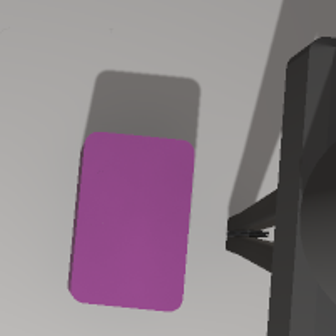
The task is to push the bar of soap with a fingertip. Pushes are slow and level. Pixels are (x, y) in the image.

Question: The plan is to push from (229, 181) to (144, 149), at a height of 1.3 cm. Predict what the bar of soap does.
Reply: It slides, and turns counterclockwise by about 25° (seen from above).
